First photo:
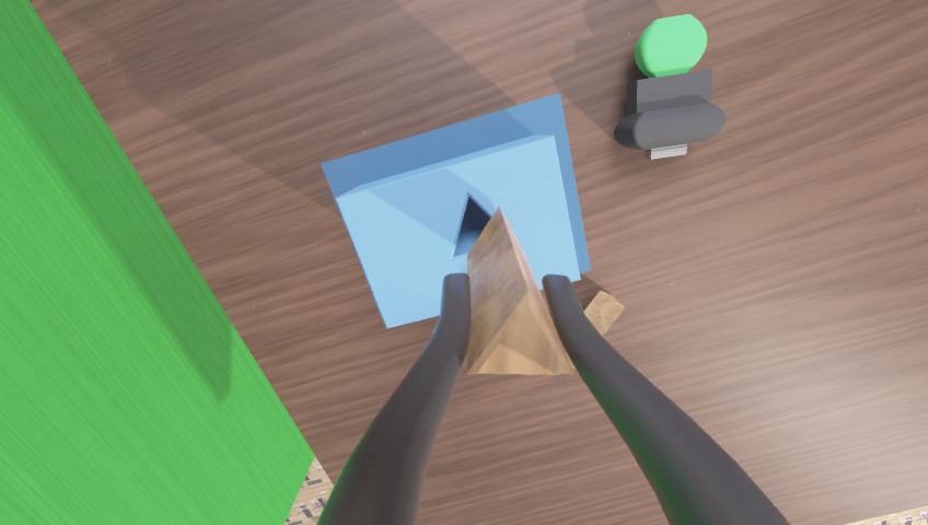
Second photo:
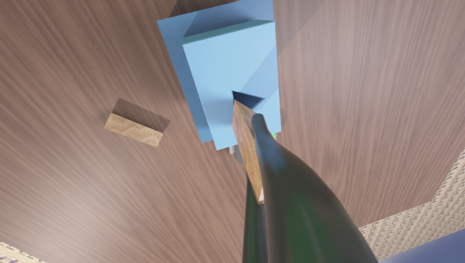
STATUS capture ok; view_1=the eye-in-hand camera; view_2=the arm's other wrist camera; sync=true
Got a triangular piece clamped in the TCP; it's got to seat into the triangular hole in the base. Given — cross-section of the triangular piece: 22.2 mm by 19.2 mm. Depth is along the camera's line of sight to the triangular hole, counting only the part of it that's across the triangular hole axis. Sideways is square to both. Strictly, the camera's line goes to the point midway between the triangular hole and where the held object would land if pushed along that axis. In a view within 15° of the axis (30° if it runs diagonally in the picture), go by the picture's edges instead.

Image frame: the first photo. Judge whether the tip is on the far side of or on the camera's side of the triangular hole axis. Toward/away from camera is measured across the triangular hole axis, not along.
Far side

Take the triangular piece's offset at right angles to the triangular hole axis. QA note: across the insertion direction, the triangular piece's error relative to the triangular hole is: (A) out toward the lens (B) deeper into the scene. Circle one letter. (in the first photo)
B

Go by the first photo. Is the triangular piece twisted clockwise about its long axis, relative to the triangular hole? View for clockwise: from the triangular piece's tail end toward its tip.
Yes

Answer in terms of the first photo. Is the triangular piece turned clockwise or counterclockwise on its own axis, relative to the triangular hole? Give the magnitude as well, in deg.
Clockwise, 17 deg

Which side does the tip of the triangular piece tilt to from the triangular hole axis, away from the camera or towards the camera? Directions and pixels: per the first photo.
Towards

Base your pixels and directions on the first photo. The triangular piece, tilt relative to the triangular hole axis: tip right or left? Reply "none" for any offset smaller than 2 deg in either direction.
none
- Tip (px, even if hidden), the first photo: (497,238)
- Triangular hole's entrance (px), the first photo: (478,232)
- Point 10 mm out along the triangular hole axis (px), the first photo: (479,239)
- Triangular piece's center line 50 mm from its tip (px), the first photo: (511,299)
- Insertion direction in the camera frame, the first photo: [-0.01, -0.34, 0.94]
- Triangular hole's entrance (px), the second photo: (244,104)
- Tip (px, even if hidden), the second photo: (241,113)
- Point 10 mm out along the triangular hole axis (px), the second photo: (248,109)
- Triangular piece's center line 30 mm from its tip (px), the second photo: (251,134)
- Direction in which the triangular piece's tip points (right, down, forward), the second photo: [-0.17, -0.52, 0.84]
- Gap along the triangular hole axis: 0.5 mm
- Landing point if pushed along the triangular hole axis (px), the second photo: (241,112)
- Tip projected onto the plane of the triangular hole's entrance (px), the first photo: (497,237)

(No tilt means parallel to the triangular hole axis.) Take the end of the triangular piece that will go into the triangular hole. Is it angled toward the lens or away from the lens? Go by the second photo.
Away from the lens

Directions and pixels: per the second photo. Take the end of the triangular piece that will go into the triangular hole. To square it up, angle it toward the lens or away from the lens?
Toward the lens
